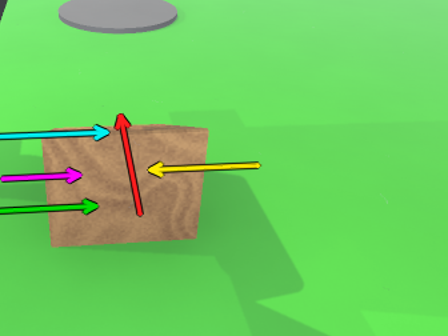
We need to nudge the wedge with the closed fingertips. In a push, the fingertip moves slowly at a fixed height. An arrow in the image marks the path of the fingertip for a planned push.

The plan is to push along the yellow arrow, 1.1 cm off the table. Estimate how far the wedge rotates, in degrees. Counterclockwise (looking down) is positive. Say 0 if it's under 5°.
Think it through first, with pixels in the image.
The push goes from (258, 165) to (150, 169).
In the image, it goes mostly left.
The center of mass is at (117, 163). Projected to the push's height, it's at (117, 171).
The push's line passes through the center of mass.
Pushing left, through the center of mass, slides it with almost no turn.
Answer: 0
